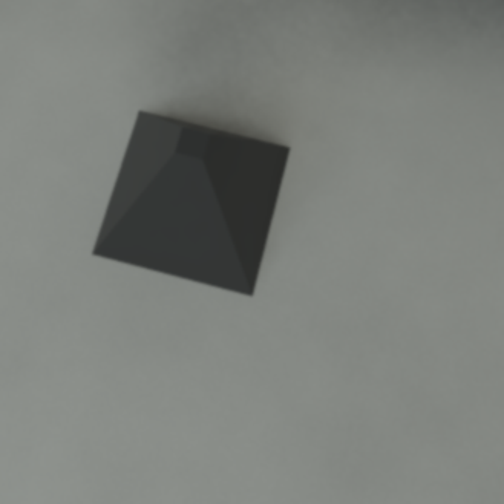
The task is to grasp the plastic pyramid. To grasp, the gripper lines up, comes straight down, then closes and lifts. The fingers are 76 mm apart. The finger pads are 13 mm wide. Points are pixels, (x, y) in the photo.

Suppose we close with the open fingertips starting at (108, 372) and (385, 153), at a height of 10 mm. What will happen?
It slips out of the fingers as they lift.
